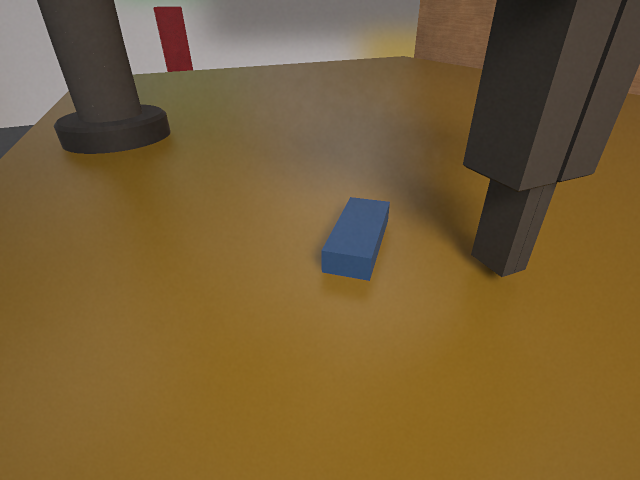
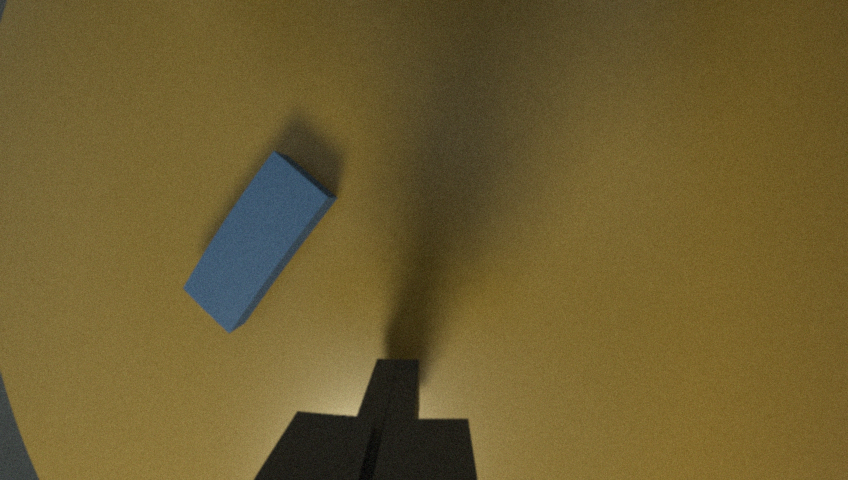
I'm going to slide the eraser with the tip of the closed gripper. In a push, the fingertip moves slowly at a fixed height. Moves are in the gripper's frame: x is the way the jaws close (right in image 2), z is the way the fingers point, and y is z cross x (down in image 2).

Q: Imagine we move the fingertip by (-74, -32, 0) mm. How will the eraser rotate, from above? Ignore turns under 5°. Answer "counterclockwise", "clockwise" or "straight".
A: clockwise

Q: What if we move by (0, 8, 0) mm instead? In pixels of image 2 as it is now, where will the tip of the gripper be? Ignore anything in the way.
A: (399, 406)
